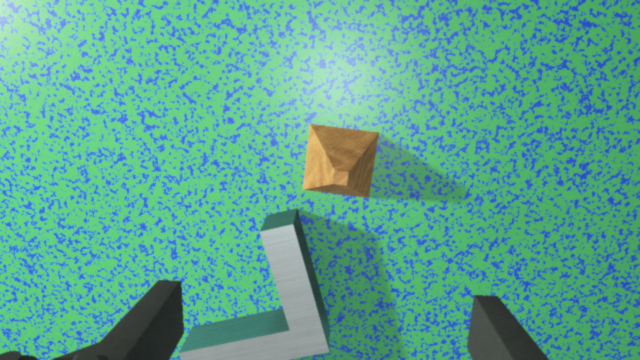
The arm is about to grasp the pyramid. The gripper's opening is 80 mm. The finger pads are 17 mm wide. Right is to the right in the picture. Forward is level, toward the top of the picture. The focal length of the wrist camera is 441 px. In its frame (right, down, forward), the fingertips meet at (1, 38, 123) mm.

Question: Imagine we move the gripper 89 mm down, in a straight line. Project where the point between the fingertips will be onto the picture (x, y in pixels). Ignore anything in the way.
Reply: (329, 209)

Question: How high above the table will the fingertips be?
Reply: 14 mm

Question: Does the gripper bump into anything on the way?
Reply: No
